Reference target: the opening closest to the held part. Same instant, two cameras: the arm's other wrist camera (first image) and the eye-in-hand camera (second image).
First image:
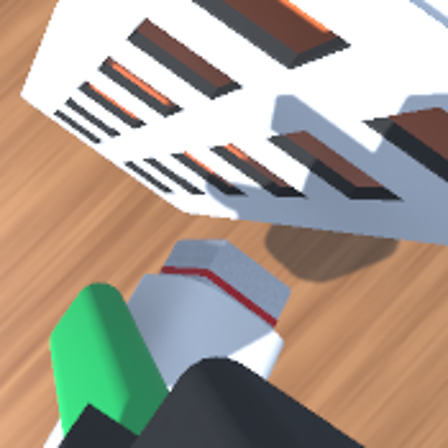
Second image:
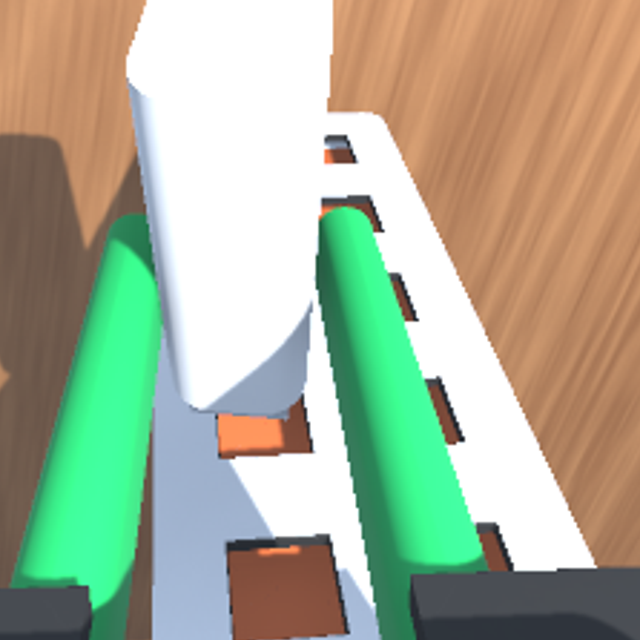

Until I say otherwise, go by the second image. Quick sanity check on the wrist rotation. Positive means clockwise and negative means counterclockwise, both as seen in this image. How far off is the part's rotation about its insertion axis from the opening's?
10.8°
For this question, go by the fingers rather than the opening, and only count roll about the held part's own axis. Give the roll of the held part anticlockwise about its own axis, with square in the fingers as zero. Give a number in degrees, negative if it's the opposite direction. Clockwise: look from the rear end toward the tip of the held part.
-7.5
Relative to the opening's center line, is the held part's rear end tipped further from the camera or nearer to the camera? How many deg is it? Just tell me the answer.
Nearer, 12.0°
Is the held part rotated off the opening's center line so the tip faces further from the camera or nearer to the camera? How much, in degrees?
Further, 12.0°
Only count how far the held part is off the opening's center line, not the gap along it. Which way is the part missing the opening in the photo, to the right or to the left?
It's missing it to the left.
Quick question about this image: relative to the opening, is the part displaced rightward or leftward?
It's displaced leftward.
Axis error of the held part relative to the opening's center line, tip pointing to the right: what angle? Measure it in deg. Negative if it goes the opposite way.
0.9
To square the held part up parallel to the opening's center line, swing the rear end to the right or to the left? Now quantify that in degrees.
Right, 0.9°
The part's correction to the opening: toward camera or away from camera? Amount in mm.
Away from camera, 7.4 mm.
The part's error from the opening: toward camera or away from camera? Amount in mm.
Toward camera, 7.4 mm.
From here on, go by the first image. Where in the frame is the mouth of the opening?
(255, 171)
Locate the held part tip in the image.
(233, 262)
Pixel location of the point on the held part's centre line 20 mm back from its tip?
(182, 361)
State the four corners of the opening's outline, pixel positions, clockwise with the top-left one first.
(208, 148), (233, 144), (306, 196), (274, 195)
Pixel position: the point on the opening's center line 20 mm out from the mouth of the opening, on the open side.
(197, 257)
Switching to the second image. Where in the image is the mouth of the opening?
(262, 420)
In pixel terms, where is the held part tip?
(244, 376)
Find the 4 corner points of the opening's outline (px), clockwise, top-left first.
(215, 390), (300, 385), (313, 452), (220, 458)
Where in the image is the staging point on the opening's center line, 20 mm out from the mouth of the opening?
(263, 336)
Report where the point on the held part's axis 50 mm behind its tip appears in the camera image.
(237, 155)
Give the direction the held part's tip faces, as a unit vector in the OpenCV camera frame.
[0.02, 0.76, 0.64]
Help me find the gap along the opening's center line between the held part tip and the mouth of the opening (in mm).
17.5 mm
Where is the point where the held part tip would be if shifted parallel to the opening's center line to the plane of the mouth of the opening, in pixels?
(244, 451)
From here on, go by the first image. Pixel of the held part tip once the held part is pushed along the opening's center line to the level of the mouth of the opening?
(285, 183)
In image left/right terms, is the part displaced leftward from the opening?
No
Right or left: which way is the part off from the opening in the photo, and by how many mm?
Right, 5.7 mm
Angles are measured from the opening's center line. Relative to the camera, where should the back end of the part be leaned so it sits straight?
Away from the camera
